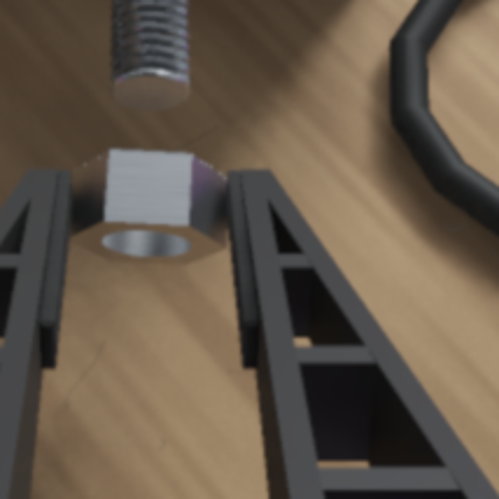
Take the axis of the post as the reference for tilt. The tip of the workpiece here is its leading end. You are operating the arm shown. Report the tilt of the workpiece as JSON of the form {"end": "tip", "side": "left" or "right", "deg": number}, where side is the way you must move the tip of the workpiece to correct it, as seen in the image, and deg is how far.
{"end": "tip", "side": "left", "deg": 3}
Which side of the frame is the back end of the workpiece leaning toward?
Left
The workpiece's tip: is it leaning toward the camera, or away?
toward
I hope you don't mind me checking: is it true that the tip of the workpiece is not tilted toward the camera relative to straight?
No
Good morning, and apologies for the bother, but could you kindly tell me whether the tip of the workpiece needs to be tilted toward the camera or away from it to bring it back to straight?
Away
